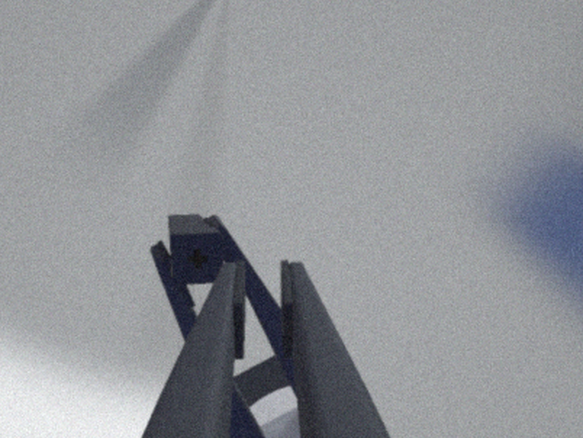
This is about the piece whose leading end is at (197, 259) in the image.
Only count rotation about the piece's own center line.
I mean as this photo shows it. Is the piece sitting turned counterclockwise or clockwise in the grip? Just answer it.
clockwise
